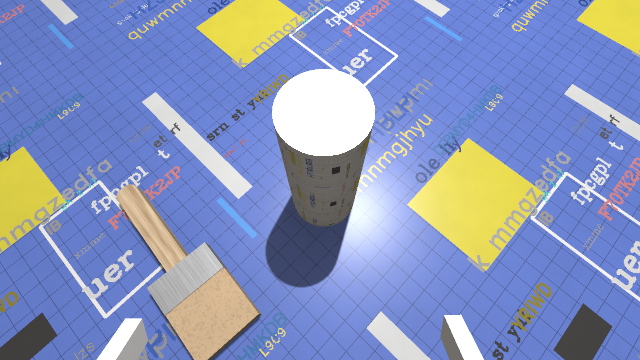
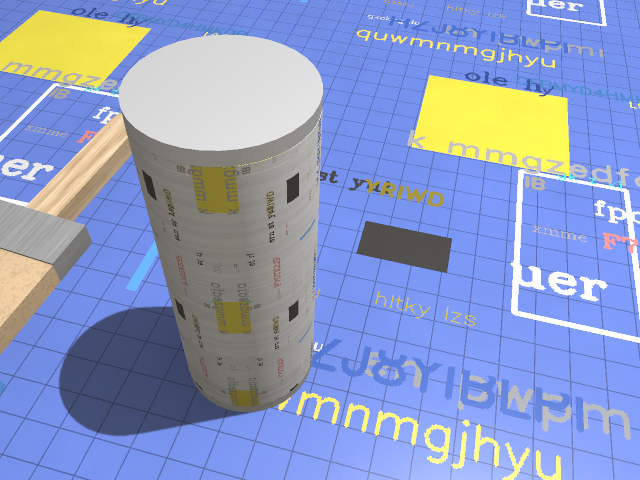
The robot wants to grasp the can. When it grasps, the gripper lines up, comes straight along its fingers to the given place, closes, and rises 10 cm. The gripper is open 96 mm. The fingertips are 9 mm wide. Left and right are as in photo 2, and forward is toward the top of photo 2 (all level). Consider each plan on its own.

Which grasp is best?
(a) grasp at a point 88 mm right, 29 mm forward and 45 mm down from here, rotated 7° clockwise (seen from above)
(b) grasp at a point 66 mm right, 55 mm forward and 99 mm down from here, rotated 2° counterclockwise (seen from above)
(a)
